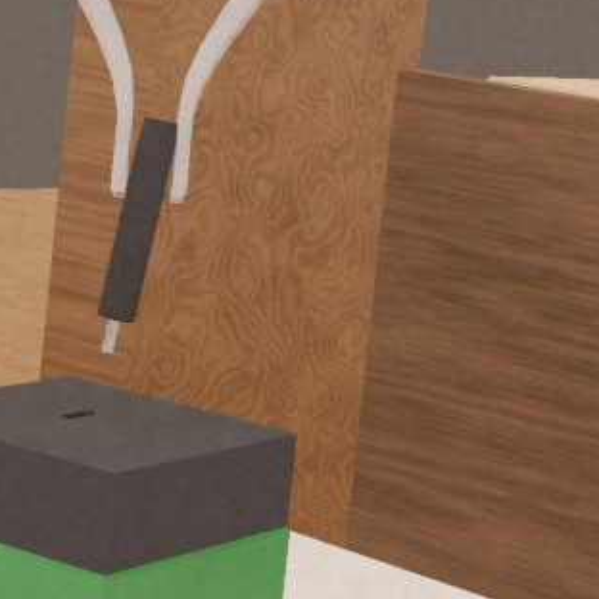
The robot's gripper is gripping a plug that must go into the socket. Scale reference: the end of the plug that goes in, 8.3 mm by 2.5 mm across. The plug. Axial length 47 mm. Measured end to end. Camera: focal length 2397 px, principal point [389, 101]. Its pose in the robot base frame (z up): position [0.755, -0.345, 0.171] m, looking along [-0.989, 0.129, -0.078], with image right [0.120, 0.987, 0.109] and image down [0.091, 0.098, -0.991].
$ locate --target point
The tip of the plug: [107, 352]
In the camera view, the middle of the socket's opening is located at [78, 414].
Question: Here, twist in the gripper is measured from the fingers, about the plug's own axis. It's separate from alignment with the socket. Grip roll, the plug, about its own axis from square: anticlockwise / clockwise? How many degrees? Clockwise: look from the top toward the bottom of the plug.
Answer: 0 degrees
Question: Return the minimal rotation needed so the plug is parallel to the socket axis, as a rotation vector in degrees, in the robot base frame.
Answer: [7, 5, 0]
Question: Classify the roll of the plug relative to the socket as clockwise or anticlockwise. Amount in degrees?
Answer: Anticlockwise, 39 degrees
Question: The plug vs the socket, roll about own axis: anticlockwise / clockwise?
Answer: Anticlockwise
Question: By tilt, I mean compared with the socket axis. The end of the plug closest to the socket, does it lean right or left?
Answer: It leans left.
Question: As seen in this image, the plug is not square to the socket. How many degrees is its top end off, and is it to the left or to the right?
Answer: 7 degrees, to the right
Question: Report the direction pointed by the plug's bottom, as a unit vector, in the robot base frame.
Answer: [0.09, -0.13, -0.99]
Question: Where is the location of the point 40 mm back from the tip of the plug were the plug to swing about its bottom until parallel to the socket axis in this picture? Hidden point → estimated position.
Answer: [127, 152]
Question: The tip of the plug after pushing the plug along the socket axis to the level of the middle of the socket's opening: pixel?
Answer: [101, 411]
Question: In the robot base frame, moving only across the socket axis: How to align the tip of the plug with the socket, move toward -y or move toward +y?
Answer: -y
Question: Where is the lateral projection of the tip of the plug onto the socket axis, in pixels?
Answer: [84, 355]
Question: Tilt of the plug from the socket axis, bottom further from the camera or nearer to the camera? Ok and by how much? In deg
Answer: Nearer, 5 degrees
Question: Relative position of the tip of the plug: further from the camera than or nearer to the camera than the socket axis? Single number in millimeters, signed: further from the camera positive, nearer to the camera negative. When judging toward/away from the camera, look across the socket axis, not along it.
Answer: +5
